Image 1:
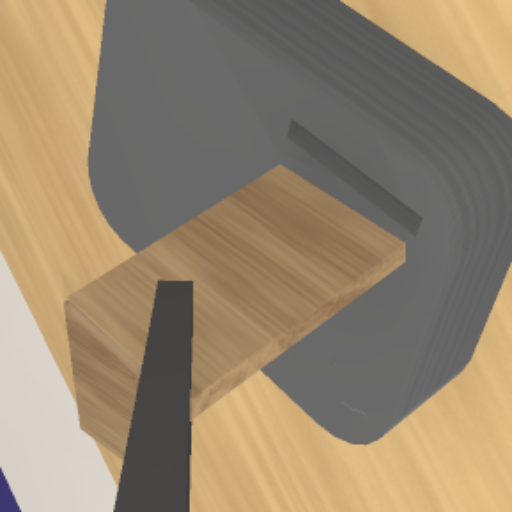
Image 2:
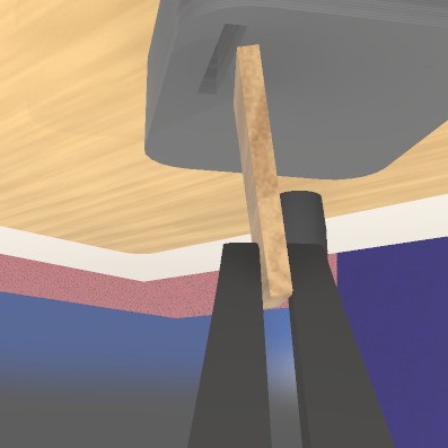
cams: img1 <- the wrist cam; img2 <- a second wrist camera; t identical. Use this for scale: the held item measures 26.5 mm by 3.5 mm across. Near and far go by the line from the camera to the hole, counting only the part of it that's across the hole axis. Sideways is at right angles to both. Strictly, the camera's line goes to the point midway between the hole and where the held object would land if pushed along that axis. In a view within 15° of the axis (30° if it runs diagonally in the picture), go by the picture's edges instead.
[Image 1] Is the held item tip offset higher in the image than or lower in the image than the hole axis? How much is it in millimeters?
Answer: lower, 4 mm
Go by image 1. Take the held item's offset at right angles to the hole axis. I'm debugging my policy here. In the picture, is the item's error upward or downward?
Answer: Downward
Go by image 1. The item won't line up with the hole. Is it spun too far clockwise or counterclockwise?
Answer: It's spun 11° too far counterclockwise.
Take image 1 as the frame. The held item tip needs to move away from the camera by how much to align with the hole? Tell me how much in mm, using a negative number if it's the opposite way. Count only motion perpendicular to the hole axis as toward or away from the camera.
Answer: -3
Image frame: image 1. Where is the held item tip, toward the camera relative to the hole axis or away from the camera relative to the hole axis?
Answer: away
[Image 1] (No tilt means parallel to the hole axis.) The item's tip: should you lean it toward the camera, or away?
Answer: away
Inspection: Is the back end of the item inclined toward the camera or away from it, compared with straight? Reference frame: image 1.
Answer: The back end is inclined 9° away from the camera.
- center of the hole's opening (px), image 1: (351, 175)
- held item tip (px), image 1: (341, 210)
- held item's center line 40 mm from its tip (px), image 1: (128, 354)
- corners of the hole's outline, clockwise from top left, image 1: (291, 118), (422, 217), (415, 237), (287, 137)
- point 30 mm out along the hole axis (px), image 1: (207, 258)
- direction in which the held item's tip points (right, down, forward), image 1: [0.75, -0.40, 0.52]
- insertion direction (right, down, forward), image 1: [0.71, -0.30, 0.64]
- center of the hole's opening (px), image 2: (220, 62)
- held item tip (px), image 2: (244, 76)
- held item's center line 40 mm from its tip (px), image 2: (274, 298)
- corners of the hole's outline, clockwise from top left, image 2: (224, 23), (248, 26), (216, 94), (197, 92)
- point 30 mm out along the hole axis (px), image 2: (216, 225)
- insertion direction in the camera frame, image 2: [0.02, -0.99, 0.15]
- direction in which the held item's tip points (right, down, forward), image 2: [-0.13, -0.99, 0.08]
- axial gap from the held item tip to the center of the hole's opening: 3 mm
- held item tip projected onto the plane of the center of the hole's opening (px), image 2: (244, 60)
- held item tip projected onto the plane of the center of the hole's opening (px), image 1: (353, 202)
